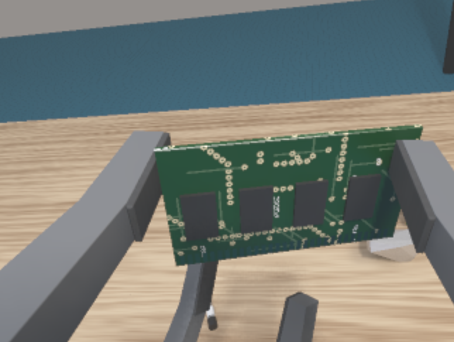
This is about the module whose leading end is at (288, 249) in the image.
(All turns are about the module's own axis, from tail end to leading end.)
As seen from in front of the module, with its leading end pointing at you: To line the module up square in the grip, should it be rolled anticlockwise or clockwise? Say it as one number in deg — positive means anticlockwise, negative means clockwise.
14
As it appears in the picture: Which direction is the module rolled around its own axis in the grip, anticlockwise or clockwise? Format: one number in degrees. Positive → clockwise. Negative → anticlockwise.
-14
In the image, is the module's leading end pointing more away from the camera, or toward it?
away
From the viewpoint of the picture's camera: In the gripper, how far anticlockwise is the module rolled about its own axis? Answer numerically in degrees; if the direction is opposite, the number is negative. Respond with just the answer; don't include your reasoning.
14
